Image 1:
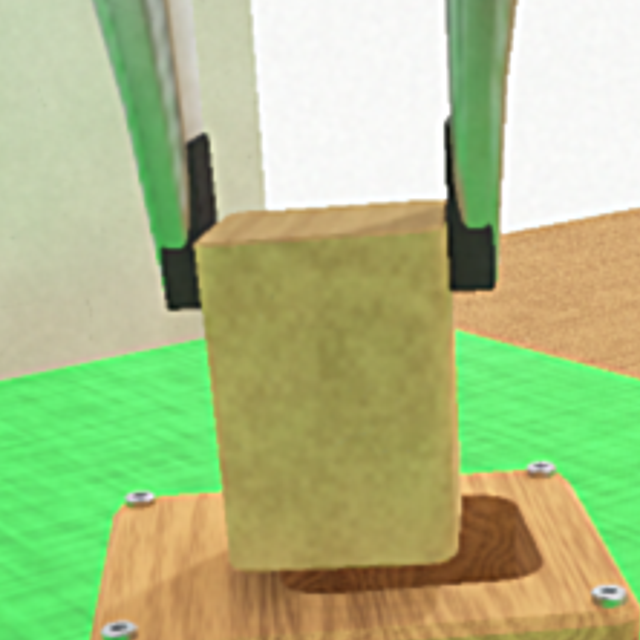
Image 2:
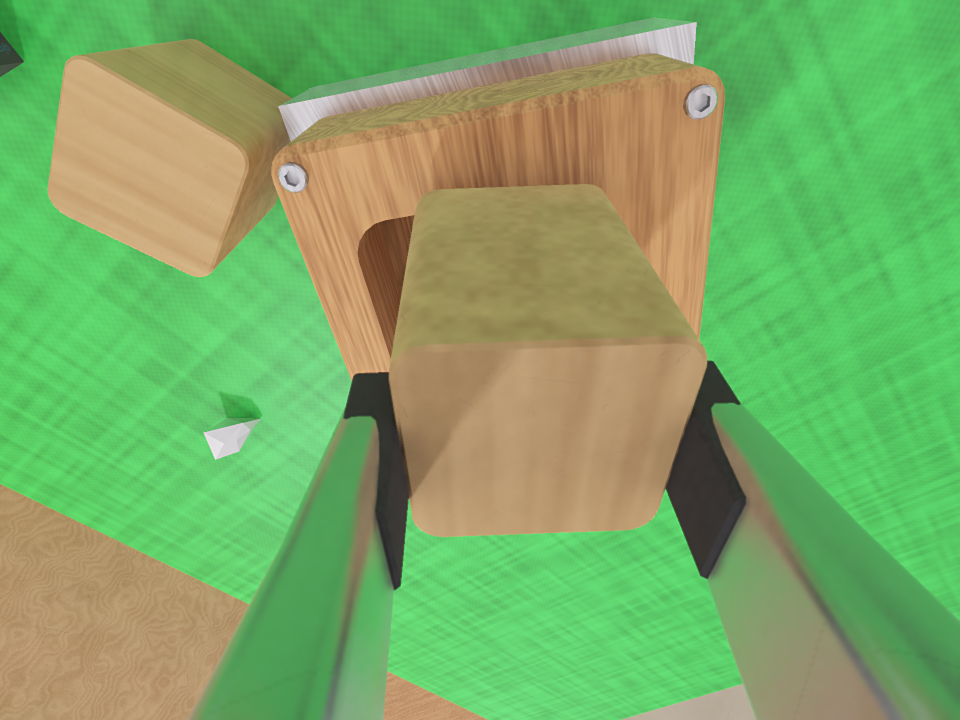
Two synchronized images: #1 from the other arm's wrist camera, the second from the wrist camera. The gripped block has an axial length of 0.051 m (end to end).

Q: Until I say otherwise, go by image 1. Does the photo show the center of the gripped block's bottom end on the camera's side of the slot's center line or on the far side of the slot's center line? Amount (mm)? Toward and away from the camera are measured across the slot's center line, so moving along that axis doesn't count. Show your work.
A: Image 1: leading end at (350, 534), slot at (404, 540)
Image 2: leading end at (509, 273), slot at (470, 303)
Let g be the gap along the axis, d the offset away from image 1's camera, and s the offset to the right in image 1
s ≈ -9.4 mm
In image 1 it looks 1.5 mm out along the axis: 0.94 g + 0.34 d + 0.01 s = 1.5
In image 2 it looks -6.3 mm out along the axis: 0.49 g + 0.87 d + 0.1 s = -6.3
Solving: g = 4.9 mm, d = -8.9 mm
Answer: 8.9 mm to the camera's side

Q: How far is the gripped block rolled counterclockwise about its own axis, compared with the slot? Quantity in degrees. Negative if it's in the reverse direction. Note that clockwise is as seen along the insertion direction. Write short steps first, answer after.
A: Across its leading end, its midline runs from (246, 539) to (456, 529)
Matched to the slot, that would run from (245, 543) to (455, 525)
So it's rolled about 8° clockwise
Answer: -8

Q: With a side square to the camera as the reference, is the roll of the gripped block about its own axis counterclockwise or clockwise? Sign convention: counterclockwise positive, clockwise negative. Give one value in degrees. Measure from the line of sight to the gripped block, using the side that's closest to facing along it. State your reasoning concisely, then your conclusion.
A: Across its leading end, its midline runs from (246, 539) to (456, 529)
Square to the camera, that would run from (245, 542) to (455, 526)
So it's rolled about 6° clockwise
Answer: -6

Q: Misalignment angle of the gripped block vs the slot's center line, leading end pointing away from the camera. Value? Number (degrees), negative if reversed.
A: -3

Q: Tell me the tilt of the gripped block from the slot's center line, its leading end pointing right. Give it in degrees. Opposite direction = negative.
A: 1

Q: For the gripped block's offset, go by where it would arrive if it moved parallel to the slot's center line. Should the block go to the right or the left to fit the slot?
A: It should go to the right.
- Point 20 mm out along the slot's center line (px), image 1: (400, 430)
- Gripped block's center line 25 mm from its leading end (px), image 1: (339, 388)
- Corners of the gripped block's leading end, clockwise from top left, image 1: (260, 508), (458, 499), (453, 563), (230, 573)
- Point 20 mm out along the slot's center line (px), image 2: (470, 351)
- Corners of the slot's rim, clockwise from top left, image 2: (347, 226), (561, 189), (573, 366), (401, 390)
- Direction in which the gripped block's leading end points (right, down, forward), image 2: [-0.02, -0.62, 0.78]
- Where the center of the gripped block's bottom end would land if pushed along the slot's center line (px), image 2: (508, 263)
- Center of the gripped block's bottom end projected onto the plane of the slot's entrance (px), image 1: (351, 561)

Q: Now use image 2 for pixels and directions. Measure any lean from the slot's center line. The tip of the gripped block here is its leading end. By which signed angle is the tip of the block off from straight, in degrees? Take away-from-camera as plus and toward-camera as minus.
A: -3°

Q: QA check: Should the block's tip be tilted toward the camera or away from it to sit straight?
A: The tip should be tilted 3° away from the camera.
